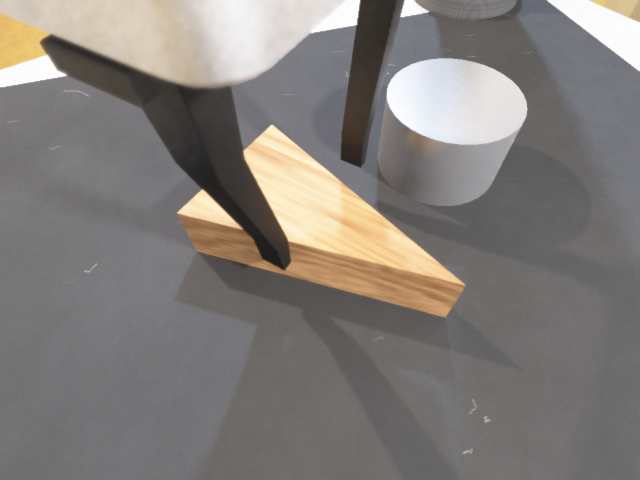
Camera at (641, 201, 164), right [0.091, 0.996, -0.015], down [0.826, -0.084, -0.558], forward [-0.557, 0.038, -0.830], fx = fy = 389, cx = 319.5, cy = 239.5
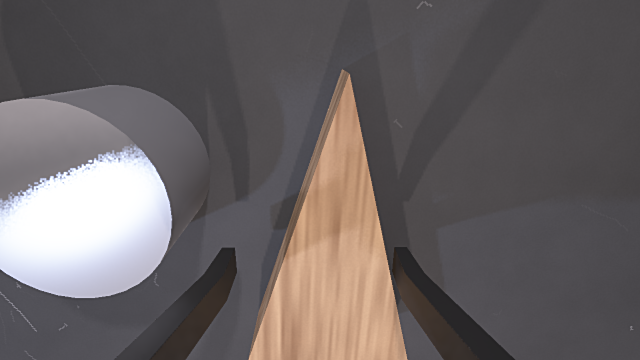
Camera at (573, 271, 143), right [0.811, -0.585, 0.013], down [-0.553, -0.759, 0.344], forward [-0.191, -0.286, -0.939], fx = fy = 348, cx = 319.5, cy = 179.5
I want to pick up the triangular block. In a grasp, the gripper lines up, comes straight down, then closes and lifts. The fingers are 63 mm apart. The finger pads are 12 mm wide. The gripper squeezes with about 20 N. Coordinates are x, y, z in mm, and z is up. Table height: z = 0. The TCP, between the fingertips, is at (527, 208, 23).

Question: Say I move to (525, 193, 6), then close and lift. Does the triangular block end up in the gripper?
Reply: Yes
